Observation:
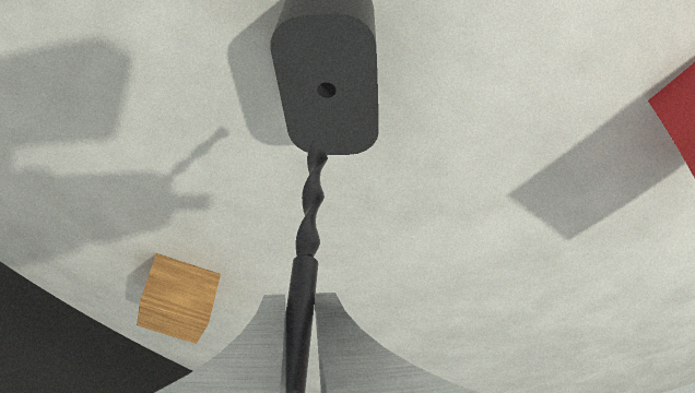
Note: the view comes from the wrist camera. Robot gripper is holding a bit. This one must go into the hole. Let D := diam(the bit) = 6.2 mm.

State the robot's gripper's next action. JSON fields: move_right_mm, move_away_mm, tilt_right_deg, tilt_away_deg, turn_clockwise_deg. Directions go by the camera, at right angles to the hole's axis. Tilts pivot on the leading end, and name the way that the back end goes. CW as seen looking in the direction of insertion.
{"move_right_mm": 0.3, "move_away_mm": -0.1, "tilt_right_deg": -1, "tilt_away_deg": 1, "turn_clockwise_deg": 0}

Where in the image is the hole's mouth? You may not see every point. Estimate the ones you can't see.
(326, 90)

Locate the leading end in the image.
(318, 147)

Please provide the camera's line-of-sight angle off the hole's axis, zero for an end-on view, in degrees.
34.7

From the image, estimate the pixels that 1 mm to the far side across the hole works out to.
2.3

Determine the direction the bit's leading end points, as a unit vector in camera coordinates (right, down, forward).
[0.11, -0.77, 0.63]

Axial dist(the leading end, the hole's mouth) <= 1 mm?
No

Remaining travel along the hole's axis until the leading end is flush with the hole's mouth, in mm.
30.9 mm

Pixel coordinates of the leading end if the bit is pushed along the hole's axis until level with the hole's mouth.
(325, 90)

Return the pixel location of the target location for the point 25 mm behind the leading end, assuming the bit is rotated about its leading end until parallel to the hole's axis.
(310, 211)
